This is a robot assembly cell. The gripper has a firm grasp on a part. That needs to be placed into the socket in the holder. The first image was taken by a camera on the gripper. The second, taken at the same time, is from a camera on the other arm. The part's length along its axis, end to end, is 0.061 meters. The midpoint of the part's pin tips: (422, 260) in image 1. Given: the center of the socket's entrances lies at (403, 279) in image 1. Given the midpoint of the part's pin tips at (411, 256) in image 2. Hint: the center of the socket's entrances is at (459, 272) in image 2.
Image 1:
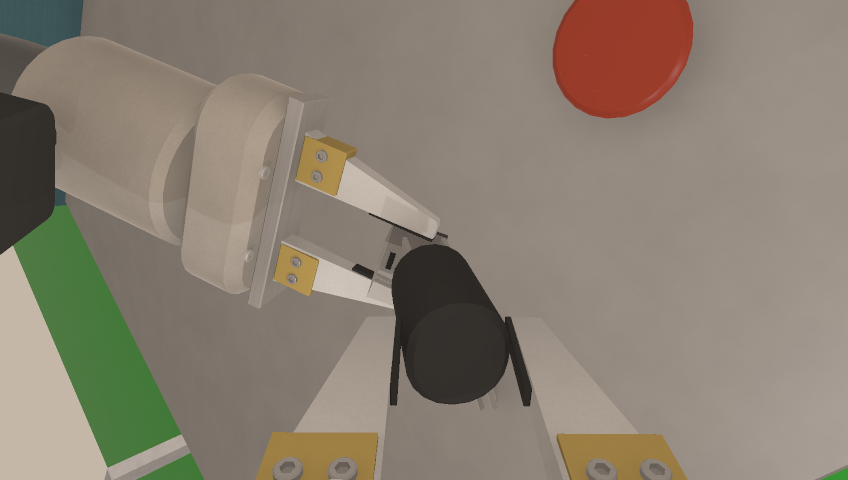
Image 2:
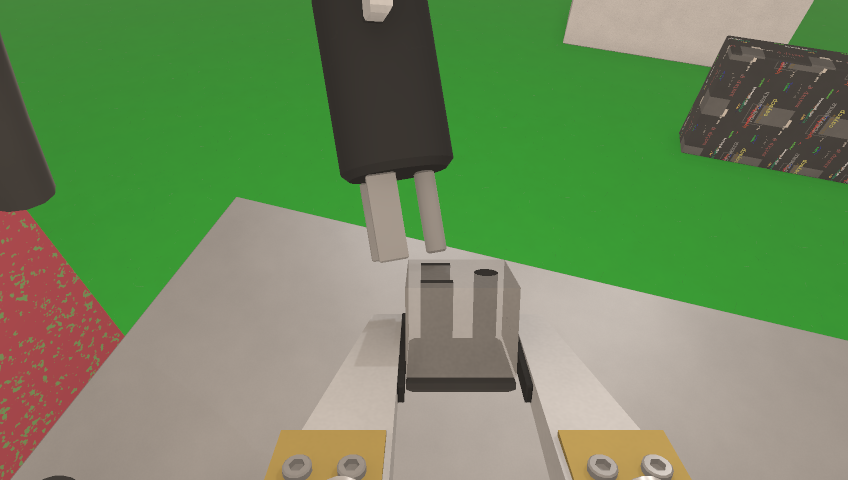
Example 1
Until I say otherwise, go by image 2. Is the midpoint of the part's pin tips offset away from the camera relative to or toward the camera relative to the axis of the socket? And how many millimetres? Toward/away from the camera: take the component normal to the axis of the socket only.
away, 3.4 mm

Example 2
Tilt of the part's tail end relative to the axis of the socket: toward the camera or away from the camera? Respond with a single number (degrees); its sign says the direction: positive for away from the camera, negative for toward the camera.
13

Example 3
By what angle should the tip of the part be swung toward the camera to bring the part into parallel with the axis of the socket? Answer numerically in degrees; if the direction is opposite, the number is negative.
-13

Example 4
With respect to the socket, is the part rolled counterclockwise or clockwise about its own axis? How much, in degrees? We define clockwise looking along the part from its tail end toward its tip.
counterclockwise, 14°

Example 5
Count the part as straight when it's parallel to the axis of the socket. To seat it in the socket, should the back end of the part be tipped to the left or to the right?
right

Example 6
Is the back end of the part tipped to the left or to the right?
left

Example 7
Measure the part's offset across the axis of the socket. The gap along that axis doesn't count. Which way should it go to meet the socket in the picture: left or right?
Right

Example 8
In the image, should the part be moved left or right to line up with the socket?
Right
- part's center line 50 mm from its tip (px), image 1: (450, 335)
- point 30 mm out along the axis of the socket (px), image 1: (387, 327)
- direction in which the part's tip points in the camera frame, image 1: [-0.14, -0.32, 0.94]
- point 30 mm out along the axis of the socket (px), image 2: (461, 133)
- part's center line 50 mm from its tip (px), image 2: (375, 37)
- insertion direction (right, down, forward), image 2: [0.00, 0.97, 0.23]
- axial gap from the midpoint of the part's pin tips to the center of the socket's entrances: 2.6 mm
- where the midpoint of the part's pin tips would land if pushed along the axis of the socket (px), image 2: (412, 267)
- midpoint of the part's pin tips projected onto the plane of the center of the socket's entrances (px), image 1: (423, 257)
